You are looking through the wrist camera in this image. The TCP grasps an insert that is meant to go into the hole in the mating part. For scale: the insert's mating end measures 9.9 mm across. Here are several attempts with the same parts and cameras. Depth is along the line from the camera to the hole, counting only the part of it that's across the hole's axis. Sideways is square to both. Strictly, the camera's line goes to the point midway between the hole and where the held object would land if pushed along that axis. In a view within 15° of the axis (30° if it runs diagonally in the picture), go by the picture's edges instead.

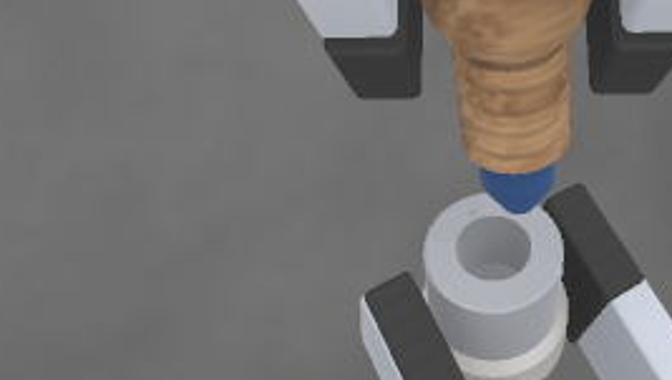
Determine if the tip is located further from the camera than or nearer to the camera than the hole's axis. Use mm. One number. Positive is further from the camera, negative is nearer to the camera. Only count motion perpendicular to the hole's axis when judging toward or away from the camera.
0.5
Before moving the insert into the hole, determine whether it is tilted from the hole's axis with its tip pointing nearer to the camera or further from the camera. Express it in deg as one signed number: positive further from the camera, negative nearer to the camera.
-3.3
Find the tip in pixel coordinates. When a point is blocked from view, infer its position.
[519, 200]

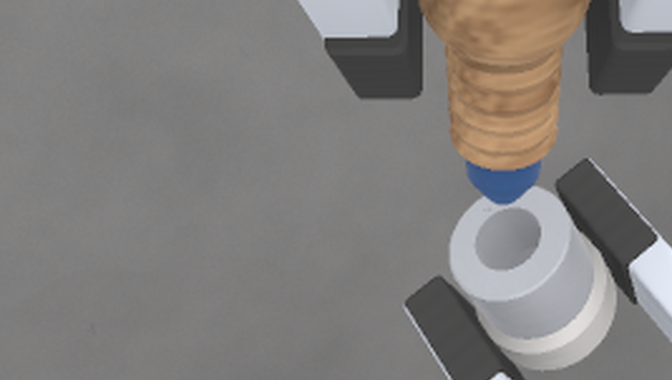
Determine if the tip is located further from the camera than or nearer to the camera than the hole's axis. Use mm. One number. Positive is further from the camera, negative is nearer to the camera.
-5.1
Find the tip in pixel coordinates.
[503, 190]

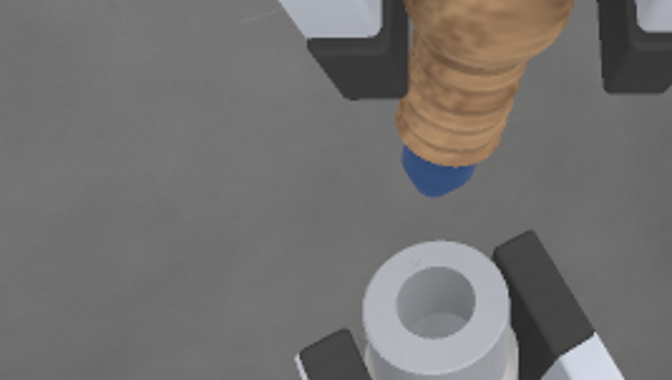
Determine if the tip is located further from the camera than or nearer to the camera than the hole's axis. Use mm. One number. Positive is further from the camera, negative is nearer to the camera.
10.7
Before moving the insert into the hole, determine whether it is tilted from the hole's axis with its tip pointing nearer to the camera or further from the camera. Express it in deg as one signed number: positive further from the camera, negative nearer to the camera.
3.4
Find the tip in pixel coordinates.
[432, 182]

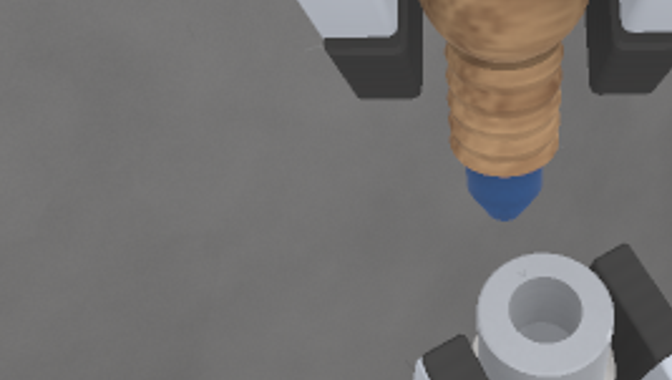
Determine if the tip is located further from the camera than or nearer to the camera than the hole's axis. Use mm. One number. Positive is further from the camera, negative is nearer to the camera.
2.6
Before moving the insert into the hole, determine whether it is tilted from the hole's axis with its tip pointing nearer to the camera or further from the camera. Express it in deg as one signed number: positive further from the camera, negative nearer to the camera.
-3.2
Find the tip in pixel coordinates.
[504, 206]

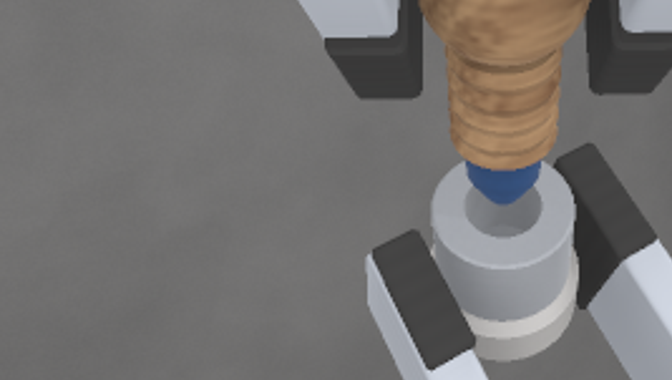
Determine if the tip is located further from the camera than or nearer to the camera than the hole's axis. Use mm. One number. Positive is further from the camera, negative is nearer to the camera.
0.0
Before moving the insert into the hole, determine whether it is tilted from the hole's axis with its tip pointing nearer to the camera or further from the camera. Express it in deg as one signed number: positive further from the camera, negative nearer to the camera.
0.0
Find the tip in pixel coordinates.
[503, 190]

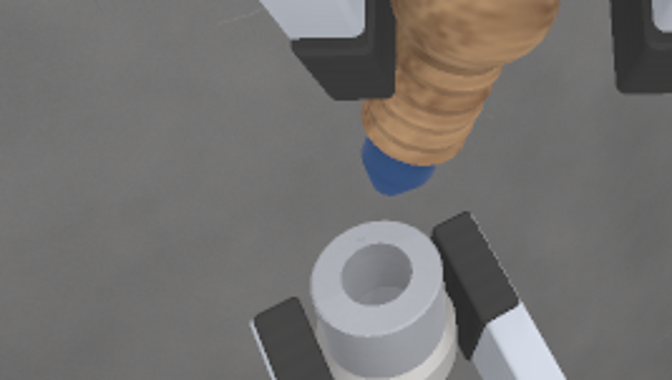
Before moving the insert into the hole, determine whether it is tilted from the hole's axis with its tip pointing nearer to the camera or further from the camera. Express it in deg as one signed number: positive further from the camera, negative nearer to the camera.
5.7
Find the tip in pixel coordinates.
[388, 180]

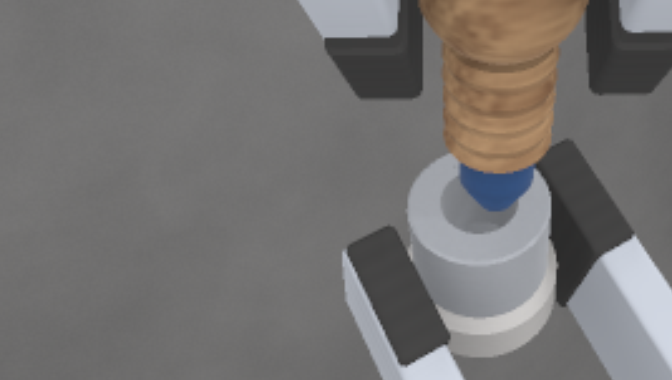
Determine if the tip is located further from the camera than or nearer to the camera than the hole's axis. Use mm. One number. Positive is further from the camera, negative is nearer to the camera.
-1.6
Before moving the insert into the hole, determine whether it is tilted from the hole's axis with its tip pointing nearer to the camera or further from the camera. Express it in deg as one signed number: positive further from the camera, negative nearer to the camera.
-2.2
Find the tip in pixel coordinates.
[495, 197]

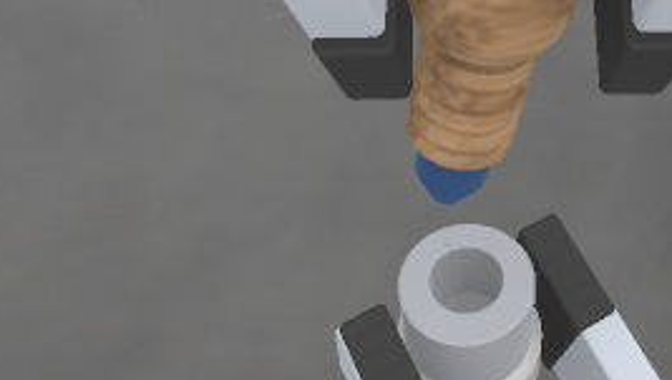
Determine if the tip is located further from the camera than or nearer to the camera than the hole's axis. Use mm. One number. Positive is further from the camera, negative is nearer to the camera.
3.9
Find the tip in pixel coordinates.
[446, 189]
